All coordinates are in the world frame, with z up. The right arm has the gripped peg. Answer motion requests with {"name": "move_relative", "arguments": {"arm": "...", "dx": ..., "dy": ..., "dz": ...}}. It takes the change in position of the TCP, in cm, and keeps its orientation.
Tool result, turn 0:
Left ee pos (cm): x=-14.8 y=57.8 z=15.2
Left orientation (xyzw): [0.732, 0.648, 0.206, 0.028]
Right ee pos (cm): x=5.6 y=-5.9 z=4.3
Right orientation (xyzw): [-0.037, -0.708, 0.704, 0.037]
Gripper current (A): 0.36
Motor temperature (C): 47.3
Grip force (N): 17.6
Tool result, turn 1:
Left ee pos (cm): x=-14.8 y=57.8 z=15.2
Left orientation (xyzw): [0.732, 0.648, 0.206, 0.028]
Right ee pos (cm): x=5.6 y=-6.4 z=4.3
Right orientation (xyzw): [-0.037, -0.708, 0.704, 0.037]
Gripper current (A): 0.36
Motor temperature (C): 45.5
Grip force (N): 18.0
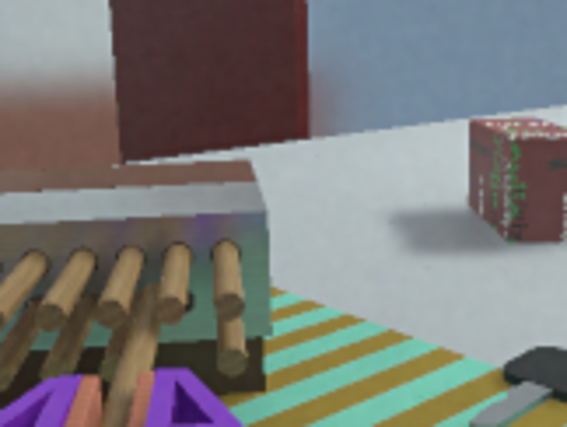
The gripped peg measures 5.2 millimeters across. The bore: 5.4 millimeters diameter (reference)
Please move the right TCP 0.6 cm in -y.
{"name": "move_relative", "arguments": {"arm": "right", "dx": 0.0, "dy": -0.6, "dz": 0.0}}

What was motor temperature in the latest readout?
45.5 C
